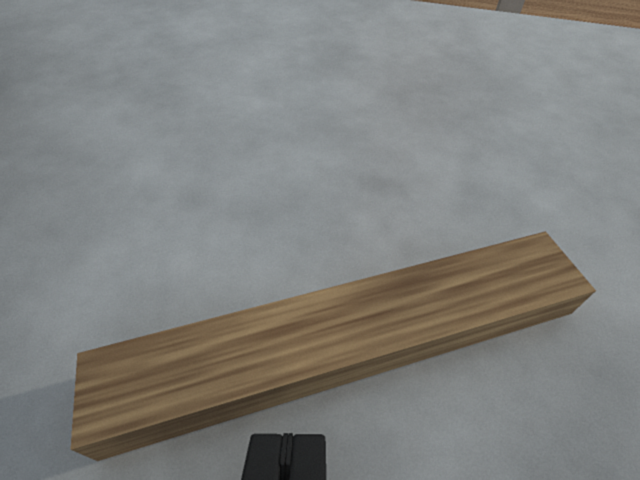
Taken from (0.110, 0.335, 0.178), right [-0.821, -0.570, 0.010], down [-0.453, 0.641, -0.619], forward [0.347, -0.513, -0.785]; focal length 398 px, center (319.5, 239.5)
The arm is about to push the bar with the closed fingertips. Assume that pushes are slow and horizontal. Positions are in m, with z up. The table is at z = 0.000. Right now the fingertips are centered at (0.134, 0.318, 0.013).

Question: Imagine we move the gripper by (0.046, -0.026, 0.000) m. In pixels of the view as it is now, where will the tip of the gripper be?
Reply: (242, 337)

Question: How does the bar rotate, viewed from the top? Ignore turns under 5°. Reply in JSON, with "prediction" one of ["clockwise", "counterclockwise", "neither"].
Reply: {"prediction": "clockwise"}
